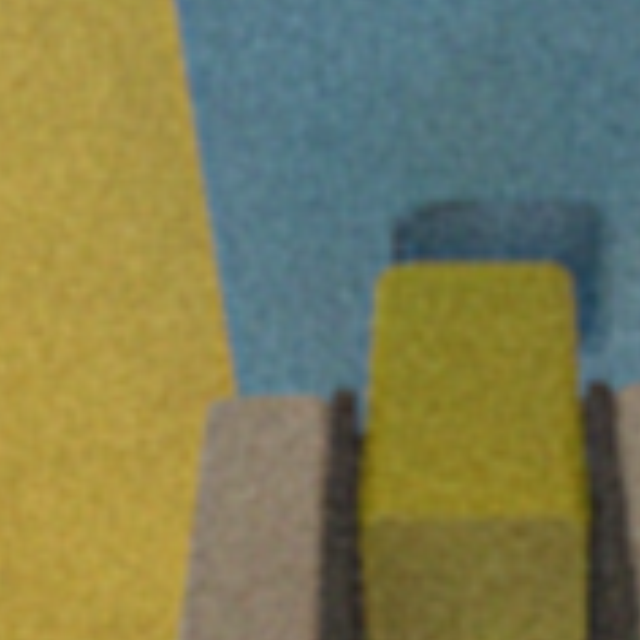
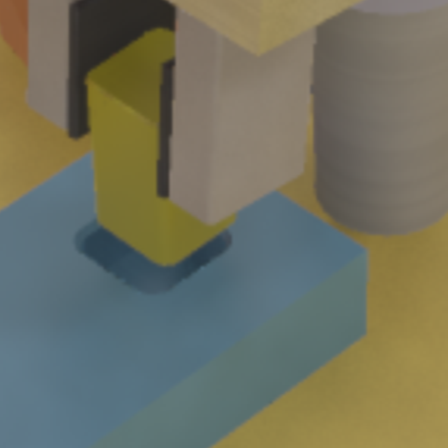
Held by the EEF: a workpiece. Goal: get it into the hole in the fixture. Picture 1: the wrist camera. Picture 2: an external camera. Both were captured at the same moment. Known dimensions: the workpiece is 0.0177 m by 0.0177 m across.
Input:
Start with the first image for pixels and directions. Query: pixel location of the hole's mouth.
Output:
x=503, y=286
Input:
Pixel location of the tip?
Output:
x=475, y=335
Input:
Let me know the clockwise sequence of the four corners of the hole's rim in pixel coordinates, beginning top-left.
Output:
x=400, y=212, x=603, y=205, x=599, y=355, x=410, y=361
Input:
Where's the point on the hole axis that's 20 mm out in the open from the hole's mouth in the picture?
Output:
x=513, y=439
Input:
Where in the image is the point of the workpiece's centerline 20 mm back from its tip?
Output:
x=475, y=495
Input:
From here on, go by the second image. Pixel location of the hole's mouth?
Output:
x=152, y=239
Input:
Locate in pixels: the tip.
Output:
x=167, y=218
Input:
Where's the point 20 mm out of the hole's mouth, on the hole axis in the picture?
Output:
x=147, y=145
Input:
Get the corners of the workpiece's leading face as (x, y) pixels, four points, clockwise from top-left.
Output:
x=93, y=218, x=167, y=167, x=240, y=217, x=166, y=269
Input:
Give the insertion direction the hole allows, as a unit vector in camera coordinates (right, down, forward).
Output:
[-0.02, 0.63, 0.77]
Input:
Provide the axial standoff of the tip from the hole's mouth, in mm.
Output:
6.0
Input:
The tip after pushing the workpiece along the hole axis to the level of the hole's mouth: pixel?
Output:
x=168, y=246
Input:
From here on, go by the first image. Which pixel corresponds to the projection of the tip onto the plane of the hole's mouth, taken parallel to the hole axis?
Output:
x=473, y=293
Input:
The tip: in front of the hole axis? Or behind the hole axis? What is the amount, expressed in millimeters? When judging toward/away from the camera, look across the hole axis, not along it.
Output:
0.7 mm behind
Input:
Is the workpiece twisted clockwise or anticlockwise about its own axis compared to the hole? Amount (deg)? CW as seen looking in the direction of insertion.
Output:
0 deg
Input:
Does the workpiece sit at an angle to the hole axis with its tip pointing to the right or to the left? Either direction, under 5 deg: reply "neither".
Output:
neither
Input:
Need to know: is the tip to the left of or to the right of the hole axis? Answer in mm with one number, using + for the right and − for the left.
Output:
-2.9
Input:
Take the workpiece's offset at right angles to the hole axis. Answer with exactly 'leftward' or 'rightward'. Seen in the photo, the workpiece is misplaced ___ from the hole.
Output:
leftward
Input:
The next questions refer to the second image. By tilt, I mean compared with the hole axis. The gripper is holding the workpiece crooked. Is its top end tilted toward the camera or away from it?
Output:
toward
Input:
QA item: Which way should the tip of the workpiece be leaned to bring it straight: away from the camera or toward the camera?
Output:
The tip should be leaned 2° toward the camera.
